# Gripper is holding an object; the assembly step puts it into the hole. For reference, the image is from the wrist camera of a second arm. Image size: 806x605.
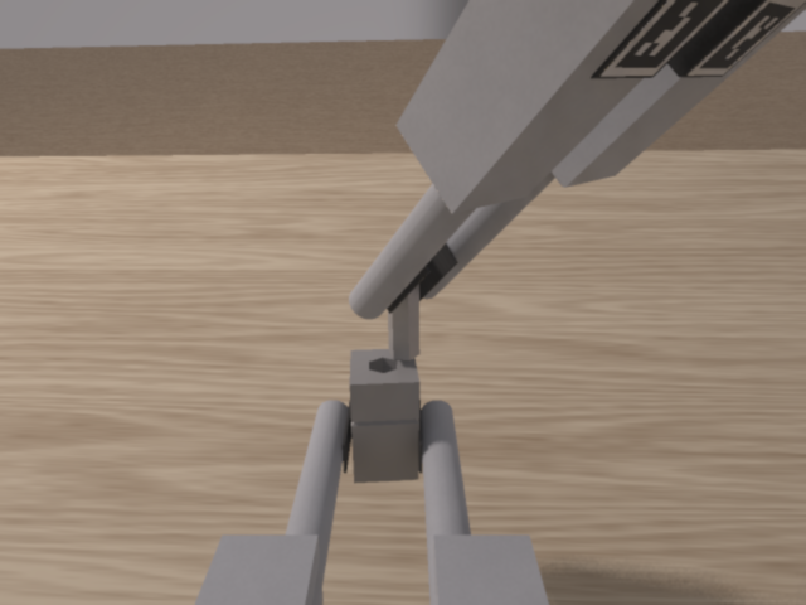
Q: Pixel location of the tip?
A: [404, 354]
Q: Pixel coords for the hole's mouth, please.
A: [383, 365]
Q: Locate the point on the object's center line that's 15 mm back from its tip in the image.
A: [403, 310]
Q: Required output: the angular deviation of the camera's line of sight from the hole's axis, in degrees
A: 61.2 degrees
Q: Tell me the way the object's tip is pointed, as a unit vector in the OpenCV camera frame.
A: [0.02, 0.91, 0.41]
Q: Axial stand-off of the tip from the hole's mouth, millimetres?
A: 2.0 mm
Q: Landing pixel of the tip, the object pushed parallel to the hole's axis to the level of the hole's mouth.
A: [404, 360]
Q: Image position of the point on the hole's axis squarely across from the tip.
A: [383, 359]
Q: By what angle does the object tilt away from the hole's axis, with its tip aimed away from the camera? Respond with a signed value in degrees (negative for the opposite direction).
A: 1.9
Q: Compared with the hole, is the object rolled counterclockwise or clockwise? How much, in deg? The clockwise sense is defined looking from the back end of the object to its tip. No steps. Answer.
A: counterclockwise, 13.6 degrees
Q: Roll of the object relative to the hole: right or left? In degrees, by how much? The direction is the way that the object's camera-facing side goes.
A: right, 13.6 degrees
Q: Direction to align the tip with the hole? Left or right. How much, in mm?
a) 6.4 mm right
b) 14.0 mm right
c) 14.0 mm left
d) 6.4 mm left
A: d
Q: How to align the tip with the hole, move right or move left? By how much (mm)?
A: left, 6.4 mm
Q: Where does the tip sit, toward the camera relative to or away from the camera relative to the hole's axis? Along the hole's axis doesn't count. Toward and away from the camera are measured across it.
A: away
